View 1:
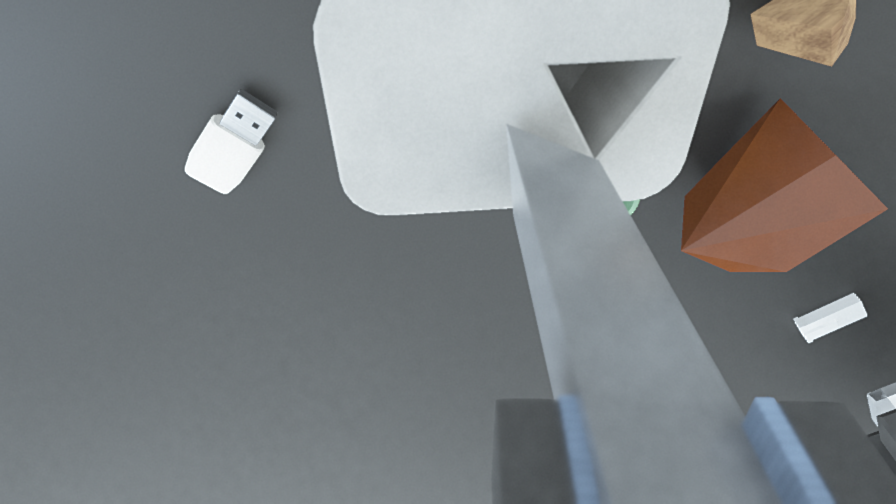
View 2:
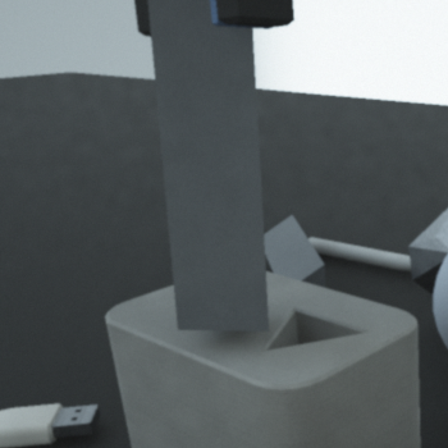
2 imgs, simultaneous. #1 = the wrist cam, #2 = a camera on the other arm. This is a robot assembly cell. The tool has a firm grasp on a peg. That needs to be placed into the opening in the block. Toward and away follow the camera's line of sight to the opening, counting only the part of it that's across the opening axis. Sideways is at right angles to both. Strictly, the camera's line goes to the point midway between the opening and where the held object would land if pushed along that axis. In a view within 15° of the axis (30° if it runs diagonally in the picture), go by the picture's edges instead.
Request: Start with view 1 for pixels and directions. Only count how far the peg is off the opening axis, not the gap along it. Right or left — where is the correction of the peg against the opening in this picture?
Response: Right
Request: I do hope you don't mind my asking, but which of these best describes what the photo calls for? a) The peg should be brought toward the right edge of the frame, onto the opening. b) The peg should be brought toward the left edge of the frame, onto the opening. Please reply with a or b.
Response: a
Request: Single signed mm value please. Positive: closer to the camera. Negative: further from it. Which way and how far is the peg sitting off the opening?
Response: -5.7
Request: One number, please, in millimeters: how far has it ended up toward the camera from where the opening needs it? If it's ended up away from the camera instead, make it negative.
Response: -5.7 mm
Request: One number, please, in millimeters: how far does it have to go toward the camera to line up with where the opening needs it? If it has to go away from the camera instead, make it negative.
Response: +5.7 mm
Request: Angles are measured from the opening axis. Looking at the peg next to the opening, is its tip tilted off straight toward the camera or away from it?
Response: Its tip is tilted off away from the camera.
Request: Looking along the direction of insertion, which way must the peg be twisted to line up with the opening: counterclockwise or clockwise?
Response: counterclockwise
